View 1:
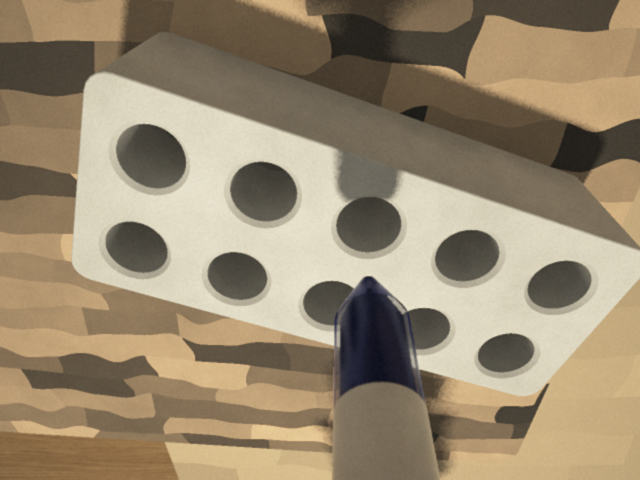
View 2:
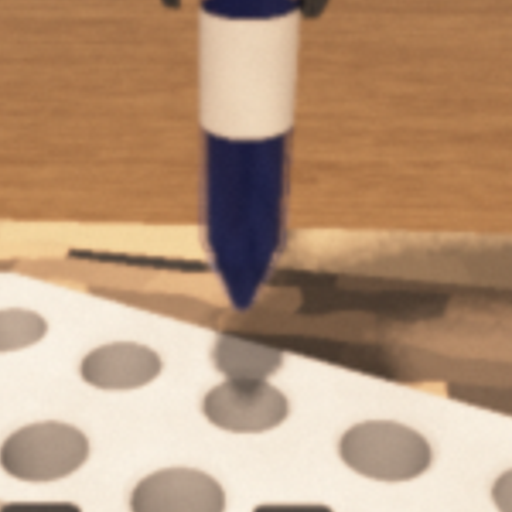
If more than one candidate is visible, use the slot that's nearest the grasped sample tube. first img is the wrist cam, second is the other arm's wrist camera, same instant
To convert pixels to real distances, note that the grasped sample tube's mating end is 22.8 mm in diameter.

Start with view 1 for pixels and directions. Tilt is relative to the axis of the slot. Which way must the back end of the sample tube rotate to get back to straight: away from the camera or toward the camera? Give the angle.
Away from the camera, 2°
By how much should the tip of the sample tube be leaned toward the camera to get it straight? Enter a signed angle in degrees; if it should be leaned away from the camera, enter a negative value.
2°
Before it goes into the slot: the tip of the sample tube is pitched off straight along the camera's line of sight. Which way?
Away from the lens
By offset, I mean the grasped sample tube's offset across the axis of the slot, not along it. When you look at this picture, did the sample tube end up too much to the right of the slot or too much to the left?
left
